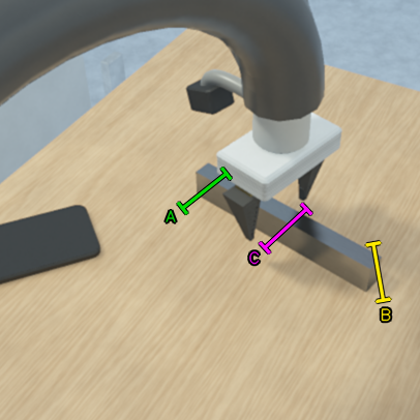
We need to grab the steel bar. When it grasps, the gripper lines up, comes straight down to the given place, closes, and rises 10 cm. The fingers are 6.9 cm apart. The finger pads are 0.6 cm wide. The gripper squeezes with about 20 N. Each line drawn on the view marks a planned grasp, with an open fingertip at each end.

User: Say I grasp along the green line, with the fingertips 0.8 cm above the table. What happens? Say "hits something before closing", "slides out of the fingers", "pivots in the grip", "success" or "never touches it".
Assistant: pivots in the grip
